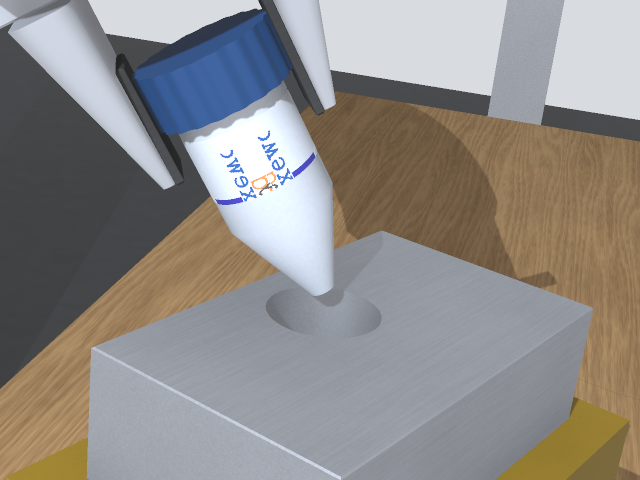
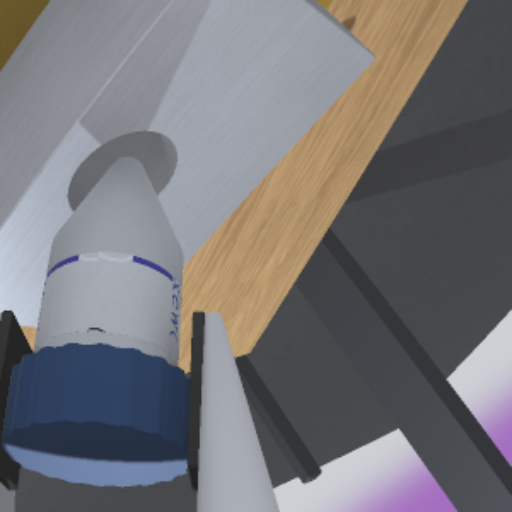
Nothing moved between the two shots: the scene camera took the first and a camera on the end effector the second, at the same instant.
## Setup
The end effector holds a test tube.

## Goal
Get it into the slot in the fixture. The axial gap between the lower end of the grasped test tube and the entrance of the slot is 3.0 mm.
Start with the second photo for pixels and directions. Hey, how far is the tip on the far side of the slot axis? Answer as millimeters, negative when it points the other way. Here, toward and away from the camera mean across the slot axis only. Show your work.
The second photo: tip at (128, 167), slot at (123, 178)
The first photo: tip at (322, 287), slot at (323, 311)
Let g be the gap along the axis, d the offset away from the second photo's camera, and s the offset to the right in the second photo
s ≈ 2.2 mm
In the second photo it looks -1.5 mm out along the axis: 0.79 g + 0.61 d - 0.01 s = -1.5
In the first photo it looks 5.5 mm out along the axis: 0.9 g - 0.38 d + 0.2 s = 5.5
Solving: g = 3.0 mm, d = -6.3 mm
Answer: -6.3

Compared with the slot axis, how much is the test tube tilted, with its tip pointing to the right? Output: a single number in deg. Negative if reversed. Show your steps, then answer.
Tip at (128, 167)
50 mm back along its center line: (104, 375)
If it were straight, that would be at (246, 347)
The difference has a component of 132.3 px to the left
At about 5.49 px/mm, that's 132.3 / 5.49 = 24.1 mm
Its back end leans asin(24.1 / 50) = 29° that way, so its tip points to the right
Answer: 29

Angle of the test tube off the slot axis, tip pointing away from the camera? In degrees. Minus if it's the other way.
11
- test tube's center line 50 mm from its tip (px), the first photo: (230, 106)
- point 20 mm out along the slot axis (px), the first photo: (333, 232)
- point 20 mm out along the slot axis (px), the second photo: (163, 241)
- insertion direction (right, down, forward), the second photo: [-0.51, -0.74, 0.44]
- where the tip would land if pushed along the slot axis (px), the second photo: (122, 158)
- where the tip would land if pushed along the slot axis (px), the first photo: (321, 299)

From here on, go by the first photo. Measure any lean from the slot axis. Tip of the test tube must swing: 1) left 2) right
1

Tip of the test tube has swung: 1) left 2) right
2

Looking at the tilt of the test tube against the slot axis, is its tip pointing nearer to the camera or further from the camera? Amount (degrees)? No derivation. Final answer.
further, 5°
